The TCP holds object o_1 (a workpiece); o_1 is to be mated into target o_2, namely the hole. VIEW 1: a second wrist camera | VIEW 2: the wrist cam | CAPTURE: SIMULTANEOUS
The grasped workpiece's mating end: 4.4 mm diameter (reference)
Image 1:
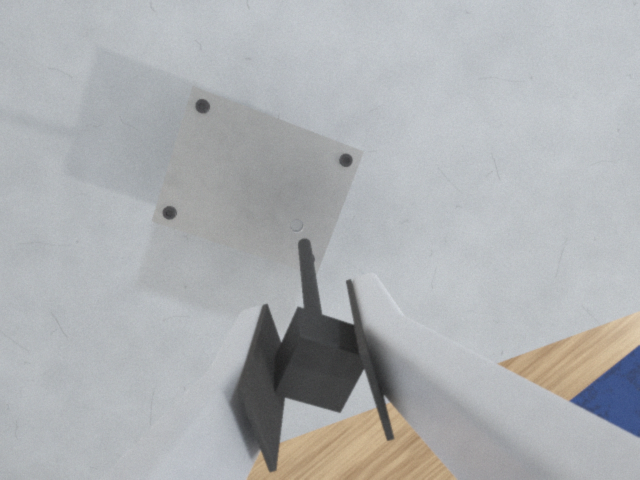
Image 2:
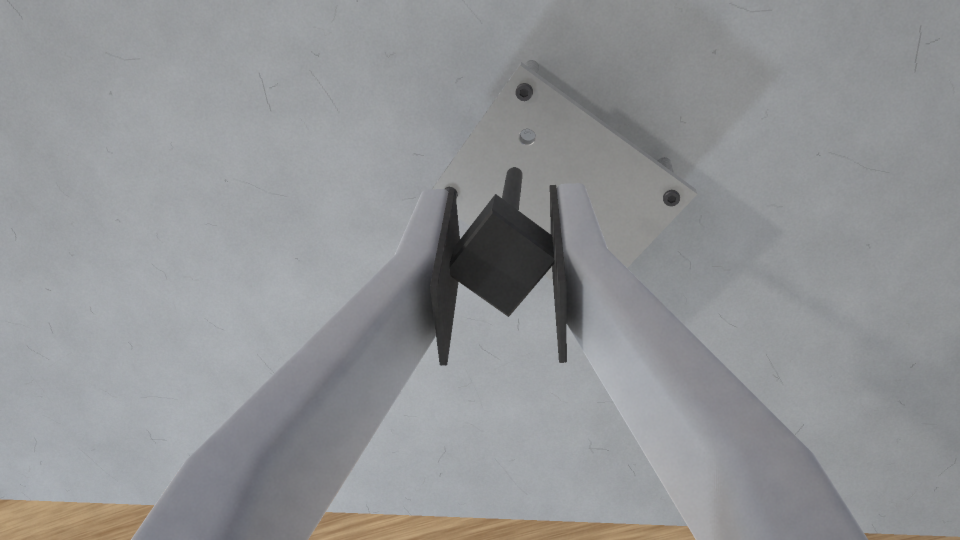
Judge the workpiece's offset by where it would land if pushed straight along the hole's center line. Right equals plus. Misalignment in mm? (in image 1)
1 mm
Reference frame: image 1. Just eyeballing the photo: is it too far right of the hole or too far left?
It's too far right.
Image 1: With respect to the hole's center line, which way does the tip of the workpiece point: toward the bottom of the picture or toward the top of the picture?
up
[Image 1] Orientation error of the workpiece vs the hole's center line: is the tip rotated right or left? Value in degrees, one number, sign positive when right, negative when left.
1
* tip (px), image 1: (304, 244)
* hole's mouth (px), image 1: (296, 226)
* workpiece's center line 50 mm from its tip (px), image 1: (315, 328)
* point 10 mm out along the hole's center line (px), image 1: (298, 231)
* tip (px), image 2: (514, 175)
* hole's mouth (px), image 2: (527, 137)
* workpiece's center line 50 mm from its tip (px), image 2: (505, 235)
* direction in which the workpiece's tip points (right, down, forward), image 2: [0.08, -0.37, 0.93]
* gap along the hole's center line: 0.030 m
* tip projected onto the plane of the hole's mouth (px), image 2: (524, 137)
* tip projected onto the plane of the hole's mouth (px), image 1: (299, 225)
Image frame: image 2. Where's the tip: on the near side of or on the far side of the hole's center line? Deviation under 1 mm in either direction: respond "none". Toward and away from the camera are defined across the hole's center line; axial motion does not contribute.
none
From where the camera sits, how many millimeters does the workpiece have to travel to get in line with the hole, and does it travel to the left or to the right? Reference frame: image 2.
1 mm, to the right
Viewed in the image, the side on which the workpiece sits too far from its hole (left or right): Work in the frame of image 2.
Left
